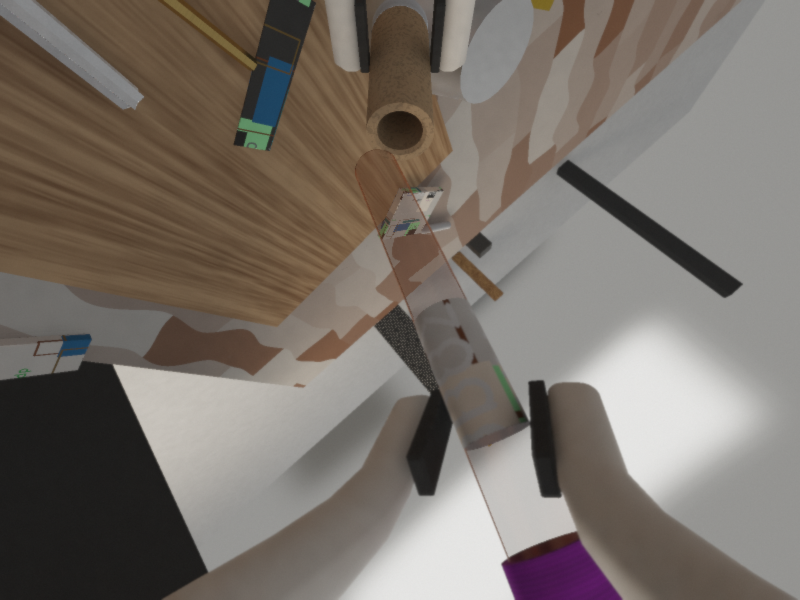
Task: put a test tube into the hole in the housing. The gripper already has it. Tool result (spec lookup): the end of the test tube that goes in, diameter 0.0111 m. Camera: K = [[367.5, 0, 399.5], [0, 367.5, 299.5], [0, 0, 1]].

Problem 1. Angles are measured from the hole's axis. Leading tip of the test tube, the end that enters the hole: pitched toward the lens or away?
Away
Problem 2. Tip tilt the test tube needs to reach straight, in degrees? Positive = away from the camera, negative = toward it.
-8°
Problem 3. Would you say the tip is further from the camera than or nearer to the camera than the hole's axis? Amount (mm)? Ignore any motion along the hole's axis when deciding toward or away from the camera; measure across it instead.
Further, 1.9 mm
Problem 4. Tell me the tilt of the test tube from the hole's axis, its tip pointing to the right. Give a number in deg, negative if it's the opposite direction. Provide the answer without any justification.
-18
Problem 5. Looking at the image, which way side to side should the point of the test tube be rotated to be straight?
Right
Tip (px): (375, 166)
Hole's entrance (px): (399, 133)
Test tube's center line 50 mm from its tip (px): (449, 332)
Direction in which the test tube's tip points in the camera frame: [-0.31, -0.80, 0.52]
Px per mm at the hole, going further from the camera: 3.2
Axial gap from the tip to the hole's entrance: 10.0 mm
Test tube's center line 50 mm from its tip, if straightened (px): (367, 356)
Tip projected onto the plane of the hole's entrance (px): (376, 139)
